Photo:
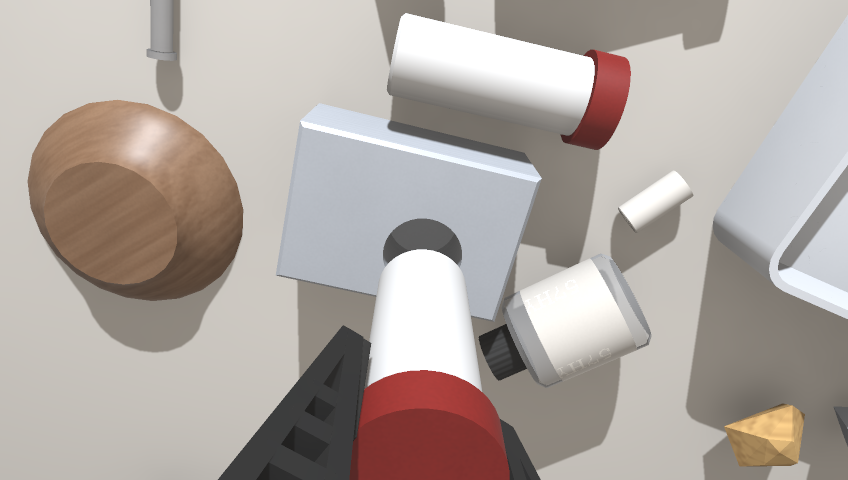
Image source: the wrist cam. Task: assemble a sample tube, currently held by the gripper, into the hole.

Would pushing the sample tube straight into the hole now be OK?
Yes. It's lined up and straight, so push it straight in.
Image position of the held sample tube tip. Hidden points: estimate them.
(422, 288)
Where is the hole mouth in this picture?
(422, 255)
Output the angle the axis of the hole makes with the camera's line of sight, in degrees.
23.9°
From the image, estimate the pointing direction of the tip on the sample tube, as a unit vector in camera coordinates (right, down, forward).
[0.00, -0.38, 0.92]
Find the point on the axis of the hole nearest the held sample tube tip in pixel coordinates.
(422, 288)
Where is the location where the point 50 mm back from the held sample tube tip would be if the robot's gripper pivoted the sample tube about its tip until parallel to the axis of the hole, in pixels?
(421, 414)
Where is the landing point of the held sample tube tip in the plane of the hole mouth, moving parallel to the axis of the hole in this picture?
(422, 255)
